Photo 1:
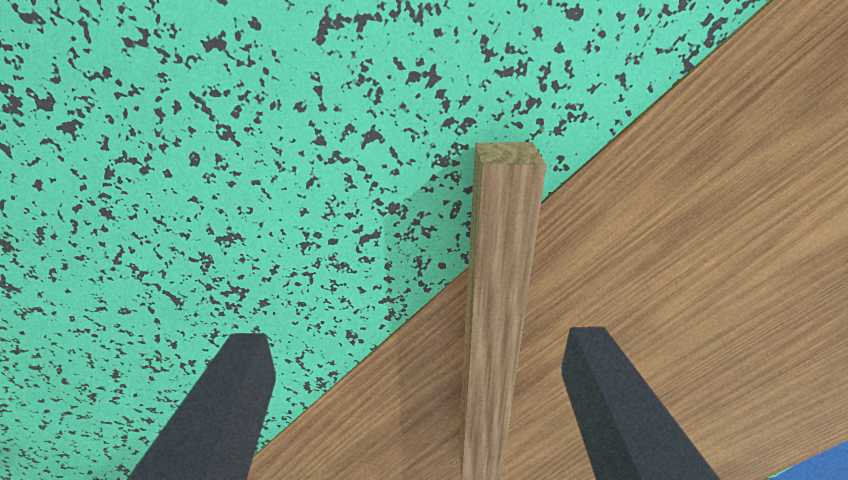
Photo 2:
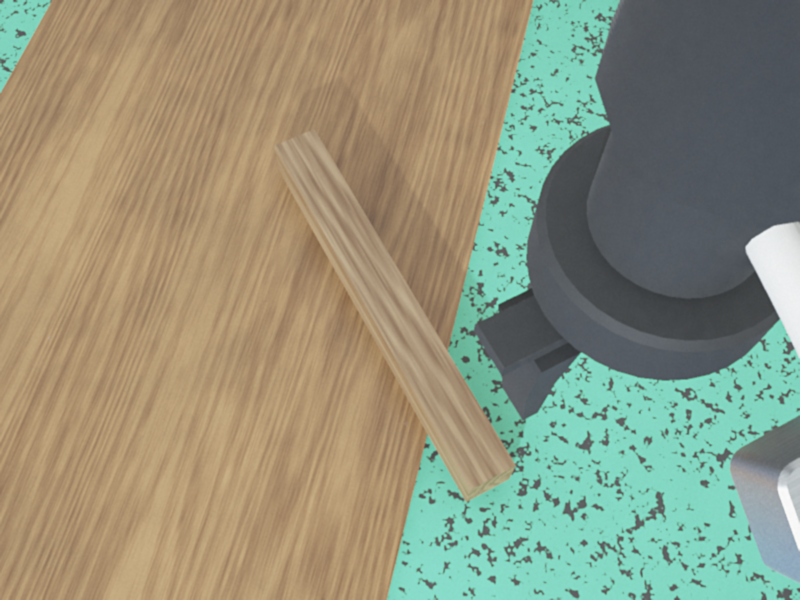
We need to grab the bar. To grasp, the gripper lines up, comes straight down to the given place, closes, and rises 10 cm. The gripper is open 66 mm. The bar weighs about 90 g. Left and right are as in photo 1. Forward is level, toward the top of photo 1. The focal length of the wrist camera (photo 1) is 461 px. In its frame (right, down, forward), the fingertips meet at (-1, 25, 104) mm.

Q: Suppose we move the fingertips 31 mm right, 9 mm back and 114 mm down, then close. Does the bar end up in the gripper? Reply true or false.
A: true
